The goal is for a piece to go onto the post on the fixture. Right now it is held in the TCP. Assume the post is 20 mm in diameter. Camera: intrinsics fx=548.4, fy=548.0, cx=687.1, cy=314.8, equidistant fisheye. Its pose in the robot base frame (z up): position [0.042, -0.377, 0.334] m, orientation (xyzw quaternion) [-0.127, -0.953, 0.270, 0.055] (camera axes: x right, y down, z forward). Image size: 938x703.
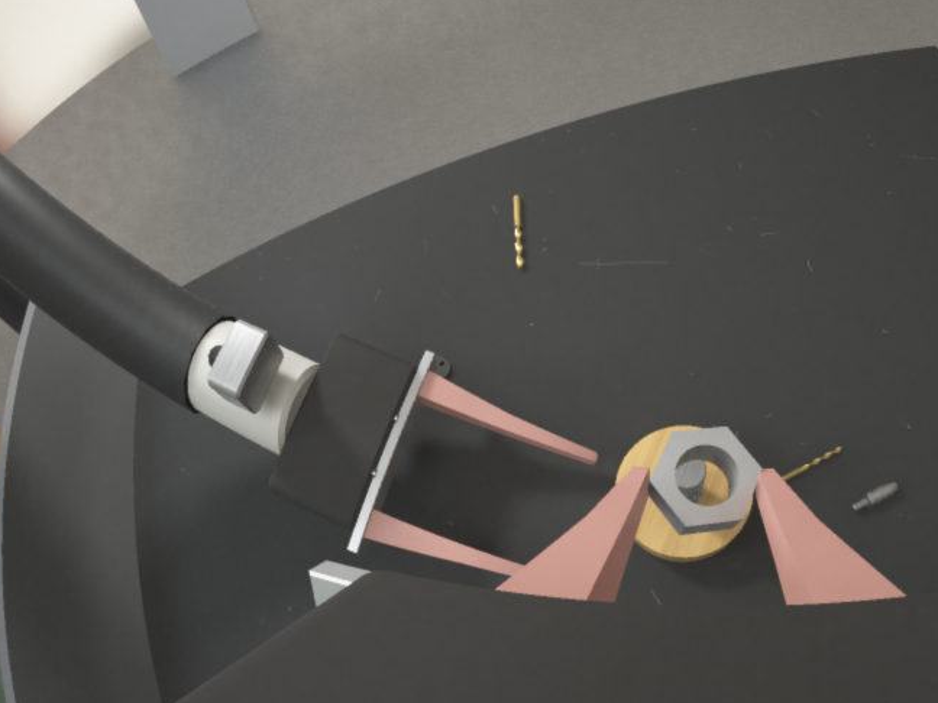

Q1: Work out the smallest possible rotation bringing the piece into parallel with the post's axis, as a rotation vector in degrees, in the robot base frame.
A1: [1, 5, 0]
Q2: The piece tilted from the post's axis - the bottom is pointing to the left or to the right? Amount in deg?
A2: 5° left
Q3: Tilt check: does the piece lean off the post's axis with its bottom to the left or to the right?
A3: left
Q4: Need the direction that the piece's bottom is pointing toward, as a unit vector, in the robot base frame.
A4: [0.09, -0.01, -1.00]
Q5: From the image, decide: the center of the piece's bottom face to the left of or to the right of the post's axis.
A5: right
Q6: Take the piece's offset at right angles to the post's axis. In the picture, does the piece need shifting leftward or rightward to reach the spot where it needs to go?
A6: It needs shifting leftward.
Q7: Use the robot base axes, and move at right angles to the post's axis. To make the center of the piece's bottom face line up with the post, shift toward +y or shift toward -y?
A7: -y
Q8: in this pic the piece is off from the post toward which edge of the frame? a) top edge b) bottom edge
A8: b
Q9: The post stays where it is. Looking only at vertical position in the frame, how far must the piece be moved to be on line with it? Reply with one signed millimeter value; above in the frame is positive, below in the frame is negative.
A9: +26.7 mm
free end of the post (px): [686, 469]
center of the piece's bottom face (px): [699, 488]
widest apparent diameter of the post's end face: 37 px
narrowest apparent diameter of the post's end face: 35 px
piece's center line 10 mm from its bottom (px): [703, 480]
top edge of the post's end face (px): [686, 451]
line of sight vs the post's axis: 16°
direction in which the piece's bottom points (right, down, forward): [-0.13, 0.54, 0.83]
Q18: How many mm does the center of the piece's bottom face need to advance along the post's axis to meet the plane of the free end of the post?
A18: Unclear from this far: probably 56 to 84 mm. A closer look would help.
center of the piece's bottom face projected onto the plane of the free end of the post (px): [690, 523]
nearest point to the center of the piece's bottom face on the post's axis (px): [693, 417]
